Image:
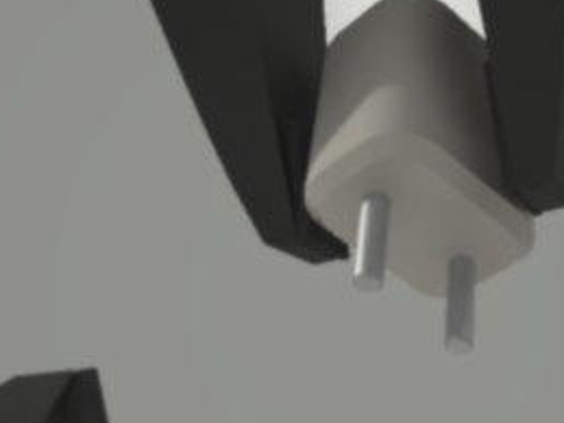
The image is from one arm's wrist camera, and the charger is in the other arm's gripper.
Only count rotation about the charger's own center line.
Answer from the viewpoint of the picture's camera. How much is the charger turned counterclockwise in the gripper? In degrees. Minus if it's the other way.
22.7
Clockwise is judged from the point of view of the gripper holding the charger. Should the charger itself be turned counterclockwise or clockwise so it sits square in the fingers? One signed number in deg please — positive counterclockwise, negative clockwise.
22.7
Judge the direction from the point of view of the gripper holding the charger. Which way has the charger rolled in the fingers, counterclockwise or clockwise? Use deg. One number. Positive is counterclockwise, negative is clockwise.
-22.7
